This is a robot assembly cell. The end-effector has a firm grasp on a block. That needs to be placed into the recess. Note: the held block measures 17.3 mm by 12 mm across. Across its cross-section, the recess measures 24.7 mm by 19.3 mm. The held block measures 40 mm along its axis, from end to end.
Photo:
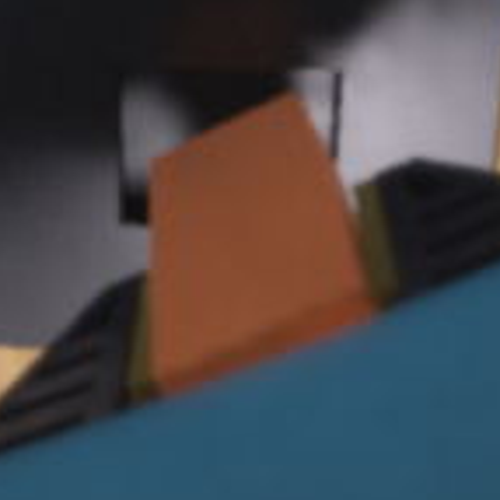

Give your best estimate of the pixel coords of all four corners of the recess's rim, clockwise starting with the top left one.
[116, 67], [344, 71], [333, 228], [119, 226]

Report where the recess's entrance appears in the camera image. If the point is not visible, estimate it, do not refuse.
[228, 151]

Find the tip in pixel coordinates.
[247, 169]

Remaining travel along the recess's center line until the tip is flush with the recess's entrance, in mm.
4.6 mm

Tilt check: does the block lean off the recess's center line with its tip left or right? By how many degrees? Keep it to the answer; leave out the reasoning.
3 degrees left

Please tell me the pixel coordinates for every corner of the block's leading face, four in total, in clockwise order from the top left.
[150, 157], [297, 88], [342, 179], [200, 245]

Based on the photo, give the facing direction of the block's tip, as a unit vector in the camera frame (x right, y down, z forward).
[-0.09, -0.37, 0.93]

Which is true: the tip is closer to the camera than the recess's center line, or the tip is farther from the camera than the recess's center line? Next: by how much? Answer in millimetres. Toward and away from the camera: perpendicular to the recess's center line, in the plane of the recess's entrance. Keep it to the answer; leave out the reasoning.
0.2 mm farther

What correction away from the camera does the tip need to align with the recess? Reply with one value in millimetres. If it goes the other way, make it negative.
-0.2

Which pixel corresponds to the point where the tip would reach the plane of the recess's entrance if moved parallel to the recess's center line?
[245, 151]

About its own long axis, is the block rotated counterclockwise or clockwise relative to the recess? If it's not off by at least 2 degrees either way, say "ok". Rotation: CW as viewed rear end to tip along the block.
Counterclockwise
